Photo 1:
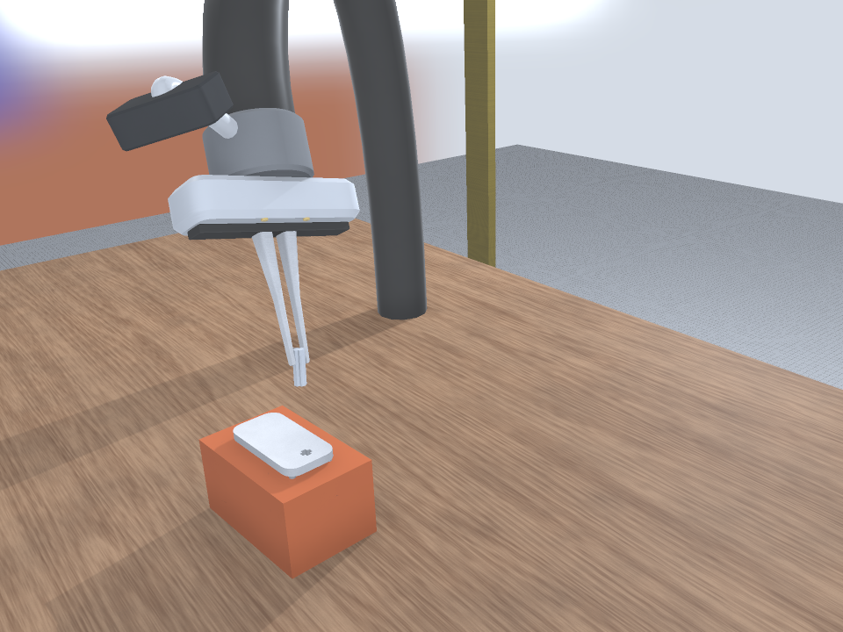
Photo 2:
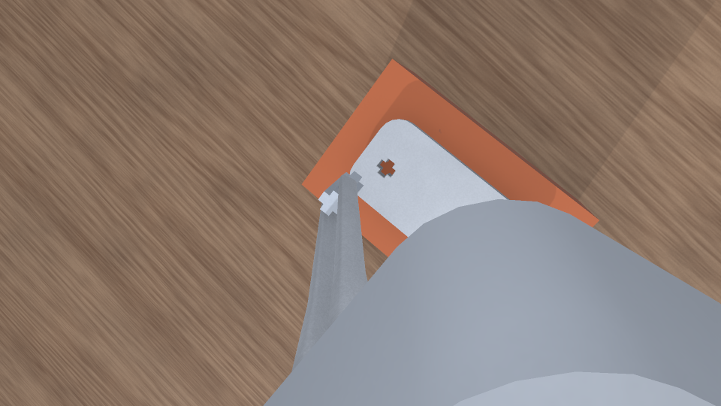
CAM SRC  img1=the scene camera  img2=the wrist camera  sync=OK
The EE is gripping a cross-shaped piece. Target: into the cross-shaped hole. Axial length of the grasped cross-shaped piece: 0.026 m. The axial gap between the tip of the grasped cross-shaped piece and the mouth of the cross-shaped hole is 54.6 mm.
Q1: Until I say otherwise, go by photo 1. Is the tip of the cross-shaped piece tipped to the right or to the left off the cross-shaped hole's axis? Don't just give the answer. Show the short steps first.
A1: Tip at (300, 384)
20 mm back along its center line: (298, 357)
If it were straight, that would be at (297, 359)
The difference has a component of 1.1 px to the right
At about 1.46 px/mm, that's 1.1 / 1.46 = 0.8 mm
Its rear end leans asin(0.8 / 20) = 2° that way, so its tip points to the left
Answer: left

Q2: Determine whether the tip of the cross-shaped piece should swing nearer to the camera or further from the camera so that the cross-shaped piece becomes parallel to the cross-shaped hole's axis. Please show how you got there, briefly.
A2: If it were straight, the cross-shaped piece would be seen about 64° from end-on
It's seen about 72° from end-on
Its rear end leans 72 - 64 = 8° further from the camera, so its tip points nearer to the camera
Answer: further

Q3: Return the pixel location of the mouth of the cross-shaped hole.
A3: (306, 452)

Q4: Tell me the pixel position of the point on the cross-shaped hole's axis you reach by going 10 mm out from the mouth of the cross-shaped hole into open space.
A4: (304, 440)

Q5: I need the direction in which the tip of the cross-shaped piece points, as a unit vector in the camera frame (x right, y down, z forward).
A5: [0.02, 0.97, 0.24]

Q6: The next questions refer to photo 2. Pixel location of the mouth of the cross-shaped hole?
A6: (386, 168)

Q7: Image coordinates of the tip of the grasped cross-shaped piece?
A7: (352, 182)

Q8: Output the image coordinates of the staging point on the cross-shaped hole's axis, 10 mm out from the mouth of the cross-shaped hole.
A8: (381, 170)

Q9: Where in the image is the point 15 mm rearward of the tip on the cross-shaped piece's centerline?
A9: (340, 193)

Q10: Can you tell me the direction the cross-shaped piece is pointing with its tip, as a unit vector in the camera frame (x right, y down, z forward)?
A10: [0.24, -0.29, 0.93]

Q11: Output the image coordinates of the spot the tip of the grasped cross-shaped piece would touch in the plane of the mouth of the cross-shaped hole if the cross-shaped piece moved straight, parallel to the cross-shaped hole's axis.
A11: (384, 170)

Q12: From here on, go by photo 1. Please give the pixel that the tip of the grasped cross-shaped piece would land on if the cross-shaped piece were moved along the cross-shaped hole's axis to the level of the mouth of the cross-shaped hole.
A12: (307, 451)
